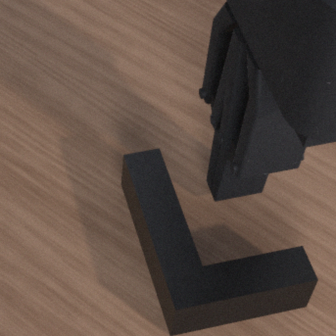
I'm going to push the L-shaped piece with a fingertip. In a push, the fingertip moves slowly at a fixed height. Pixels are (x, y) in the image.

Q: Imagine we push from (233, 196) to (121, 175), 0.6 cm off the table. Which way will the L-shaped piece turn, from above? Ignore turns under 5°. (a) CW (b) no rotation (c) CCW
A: c
